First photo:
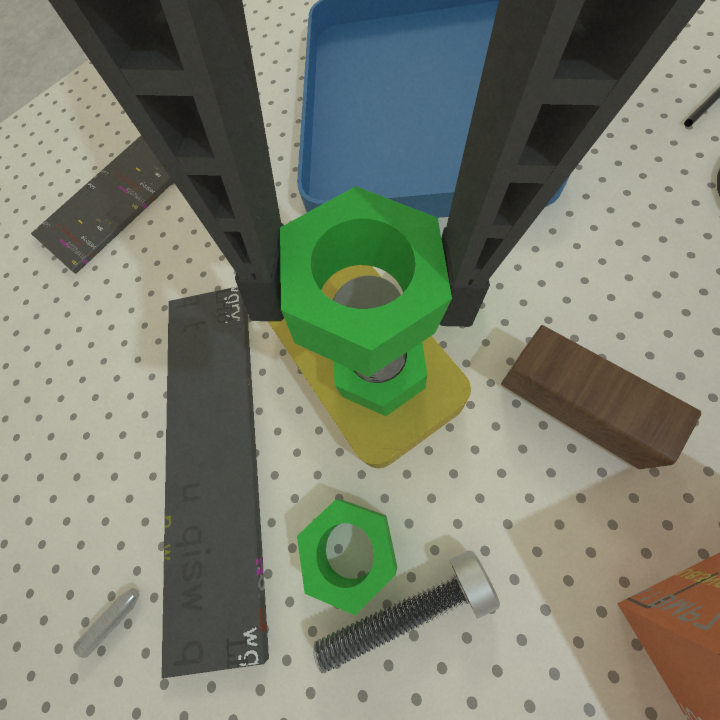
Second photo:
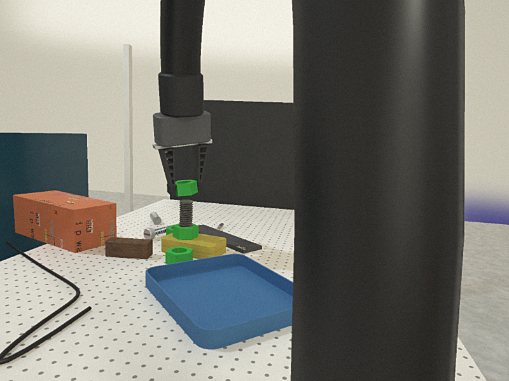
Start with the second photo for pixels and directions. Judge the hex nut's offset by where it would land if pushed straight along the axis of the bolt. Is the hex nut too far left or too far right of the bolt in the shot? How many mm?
Left, 2.0 mm

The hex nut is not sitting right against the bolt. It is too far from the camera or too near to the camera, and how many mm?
Too far from the camera, by 4.6 mm.

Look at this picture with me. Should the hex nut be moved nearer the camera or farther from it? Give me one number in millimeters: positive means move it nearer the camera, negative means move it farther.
+4.6 mm

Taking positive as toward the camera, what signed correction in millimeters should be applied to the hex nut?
+4.6 mm

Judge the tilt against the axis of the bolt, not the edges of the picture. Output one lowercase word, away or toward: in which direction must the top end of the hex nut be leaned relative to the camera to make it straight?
away

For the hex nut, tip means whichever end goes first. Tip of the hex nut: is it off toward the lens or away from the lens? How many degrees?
Away from the lens, 3°

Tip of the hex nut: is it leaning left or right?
Right.

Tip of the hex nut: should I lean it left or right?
Left.
